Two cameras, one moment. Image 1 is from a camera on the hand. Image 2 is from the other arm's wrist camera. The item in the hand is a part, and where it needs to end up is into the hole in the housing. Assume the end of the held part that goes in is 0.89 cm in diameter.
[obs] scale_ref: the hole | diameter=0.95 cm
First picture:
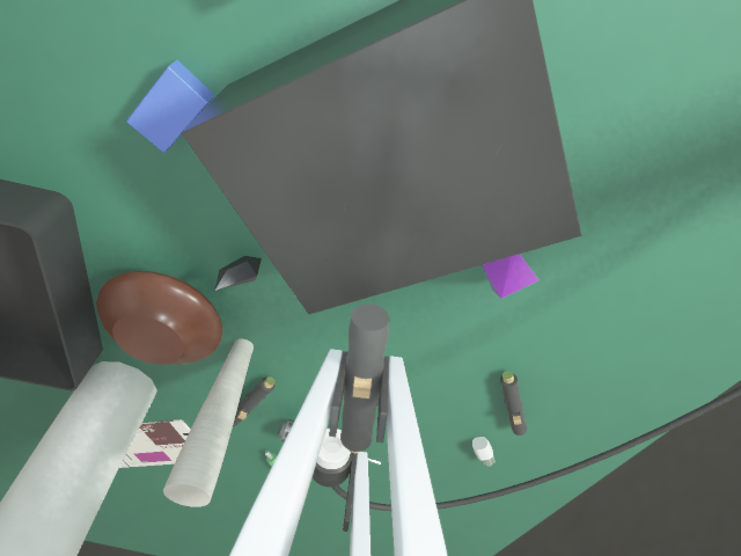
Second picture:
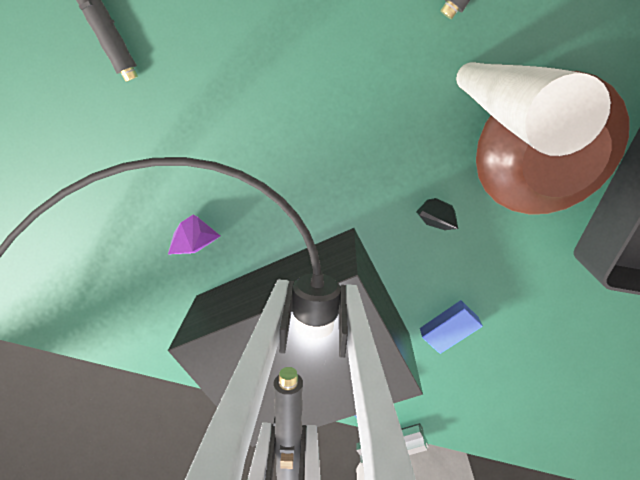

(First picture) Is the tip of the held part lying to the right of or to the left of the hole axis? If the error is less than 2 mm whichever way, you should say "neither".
Right
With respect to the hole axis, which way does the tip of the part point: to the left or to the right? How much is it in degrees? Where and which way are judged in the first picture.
Right, 2°
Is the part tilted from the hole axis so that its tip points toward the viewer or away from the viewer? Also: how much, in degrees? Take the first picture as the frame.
0°
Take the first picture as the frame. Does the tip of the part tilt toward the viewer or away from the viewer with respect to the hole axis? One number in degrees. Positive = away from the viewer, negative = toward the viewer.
0
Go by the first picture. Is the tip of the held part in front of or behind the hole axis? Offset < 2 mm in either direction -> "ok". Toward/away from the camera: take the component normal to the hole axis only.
In front
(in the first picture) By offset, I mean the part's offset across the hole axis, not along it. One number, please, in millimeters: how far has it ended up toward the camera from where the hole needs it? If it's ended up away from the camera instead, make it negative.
+10.8 mm
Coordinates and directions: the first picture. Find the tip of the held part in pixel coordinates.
[355, 444]
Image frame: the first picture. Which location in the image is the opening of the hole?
[332, 444]
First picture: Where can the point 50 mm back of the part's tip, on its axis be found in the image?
[363, 374]
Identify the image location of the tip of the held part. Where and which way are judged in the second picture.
[288, 373]
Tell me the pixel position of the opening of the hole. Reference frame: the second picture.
[314, 326]
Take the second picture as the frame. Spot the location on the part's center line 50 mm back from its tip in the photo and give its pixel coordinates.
[288, 442]
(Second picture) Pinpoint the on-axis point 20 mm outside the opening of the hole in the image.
[312, 357]
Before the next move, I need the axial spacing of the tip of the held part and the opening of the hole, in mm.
20.5 mm
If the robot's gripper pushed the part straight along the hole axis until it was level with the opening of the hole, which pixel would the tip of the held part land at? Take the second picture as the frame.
[289, 340]
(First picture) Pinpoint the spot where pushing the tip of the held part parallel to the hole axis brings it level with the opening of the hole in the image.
[351, 467]
